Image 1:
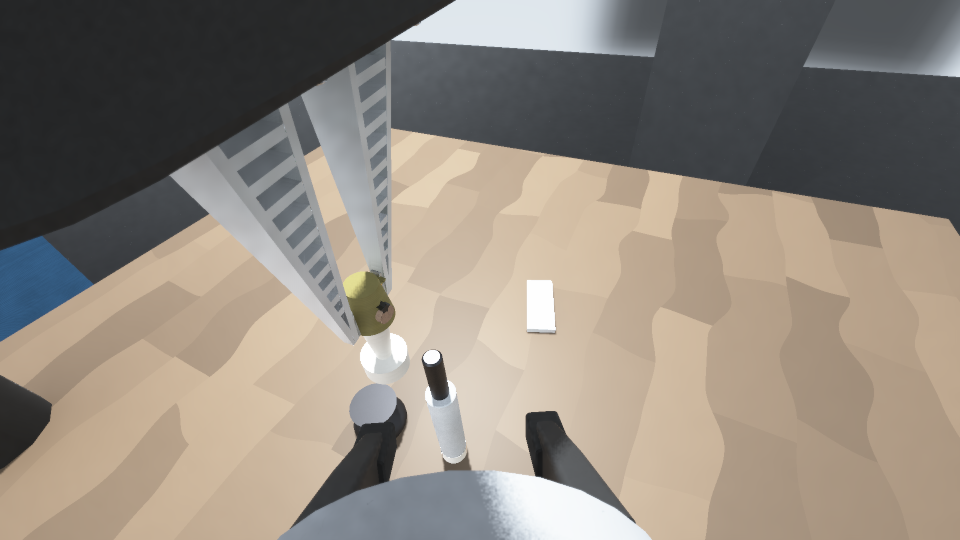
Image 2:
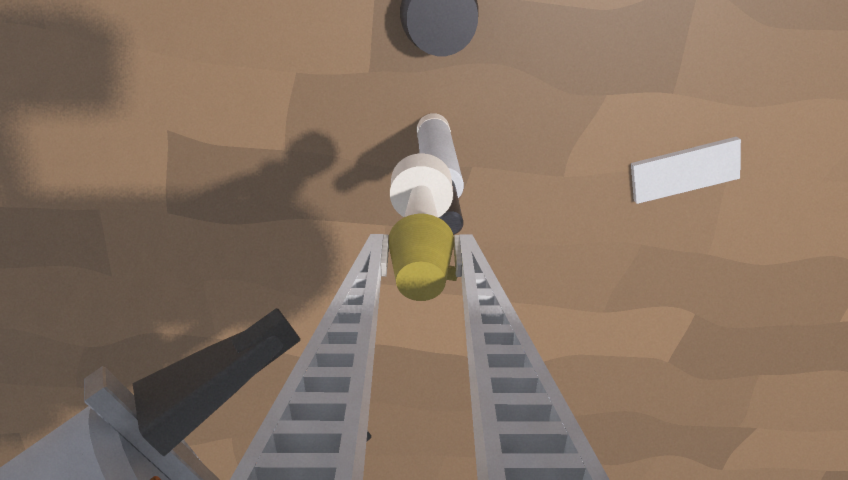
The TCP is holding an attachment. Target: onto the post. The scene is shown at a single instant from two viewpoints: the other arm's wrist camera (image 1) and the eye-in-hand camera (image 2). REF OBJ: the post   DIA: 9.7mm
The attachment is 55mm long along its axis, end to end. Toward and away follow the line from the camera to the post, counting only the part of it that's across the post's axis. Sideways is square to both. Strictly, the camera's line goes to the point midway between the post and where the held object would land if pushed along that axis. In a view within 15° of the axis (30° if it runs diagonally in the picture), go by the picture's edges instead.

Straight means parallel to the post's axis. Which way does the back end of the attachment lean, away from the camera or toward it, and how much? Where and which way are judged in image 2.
Away from the camera, 4 degrees.

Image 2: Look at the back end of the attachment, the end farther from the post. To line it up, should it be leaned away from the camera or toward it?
Toward it

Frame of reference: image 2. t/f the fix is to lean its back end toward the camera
true

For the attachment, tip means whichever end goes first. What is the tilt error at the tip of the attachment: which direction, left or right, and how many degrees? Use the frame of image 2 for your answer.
Right, 3°

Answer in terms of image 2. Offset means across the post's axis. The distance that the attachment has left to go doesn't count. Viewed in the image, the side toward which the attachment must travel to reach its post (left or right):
Right

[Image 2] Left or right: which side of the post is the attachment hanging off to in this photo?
left

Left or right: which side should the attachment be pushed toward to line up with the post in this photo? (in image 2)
right

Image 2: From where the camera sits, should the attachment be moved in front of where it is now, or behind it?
behind

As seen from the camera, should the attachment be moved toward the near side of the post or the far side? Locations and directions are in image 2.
far

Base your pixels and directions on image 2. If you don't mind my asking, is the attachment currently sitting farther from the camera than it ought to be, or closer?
closer
